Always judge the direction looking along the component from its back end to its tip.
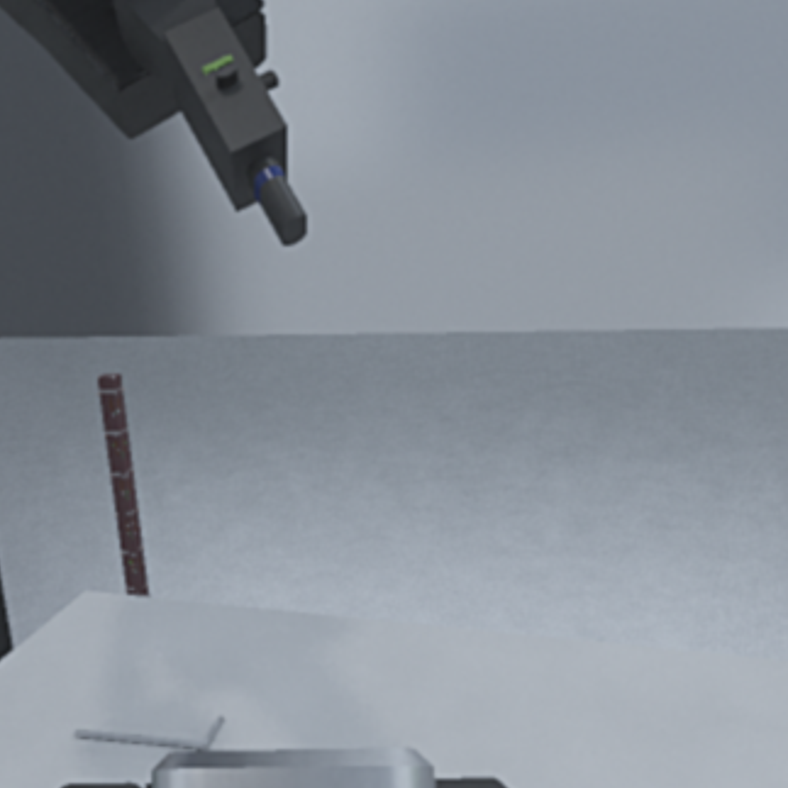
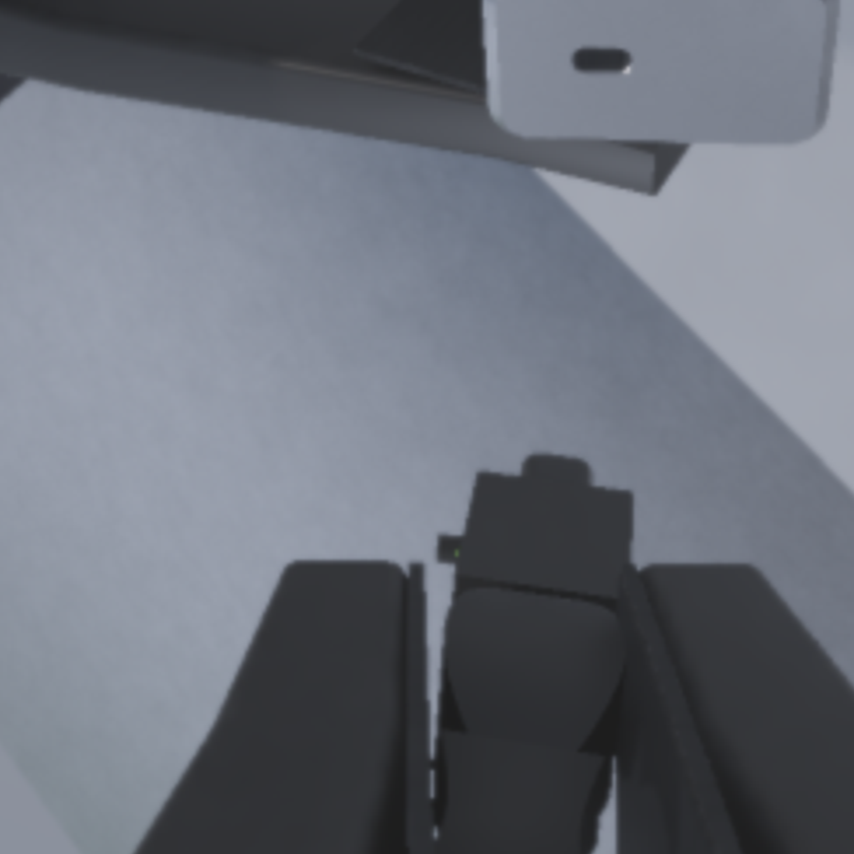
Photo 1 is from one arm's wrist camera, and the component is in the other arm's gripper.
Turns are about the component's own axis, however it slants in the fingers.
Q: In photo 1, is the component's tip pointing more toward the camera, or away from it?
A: Toward
